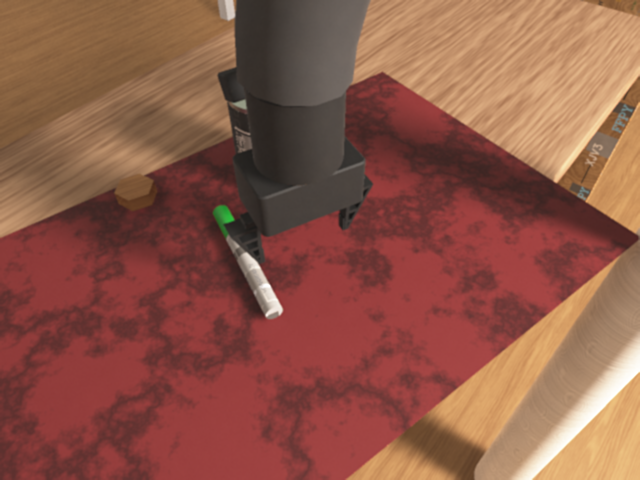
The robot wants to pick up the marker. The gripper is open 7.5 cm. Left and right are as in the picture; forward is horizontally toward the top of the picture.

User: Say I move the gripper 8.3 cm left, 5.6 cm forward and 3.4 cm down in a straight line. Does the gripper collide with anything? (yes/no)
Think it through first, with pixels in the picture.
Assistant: Path of the gripper's tip: (303, 242) to (221, 223)
Height above the table: 4.9 cm to 1.4 cm
Nothing is in the way.
Answer: no
